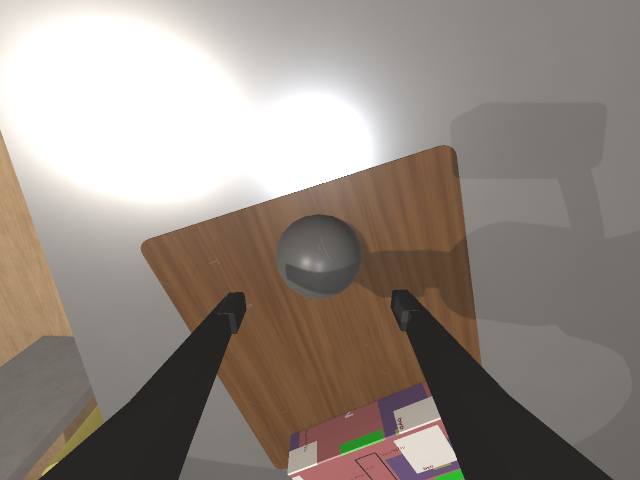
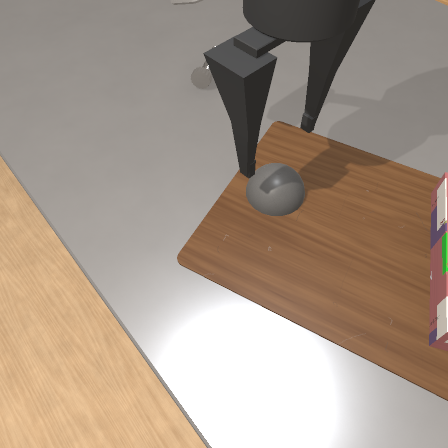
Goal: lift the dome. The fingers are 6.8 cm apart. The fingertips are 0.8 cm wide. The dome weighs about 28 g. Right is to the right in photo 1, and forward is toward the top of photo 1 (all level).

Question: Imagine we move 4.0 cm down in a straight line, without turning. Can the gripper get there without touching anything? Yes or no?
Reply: Yes
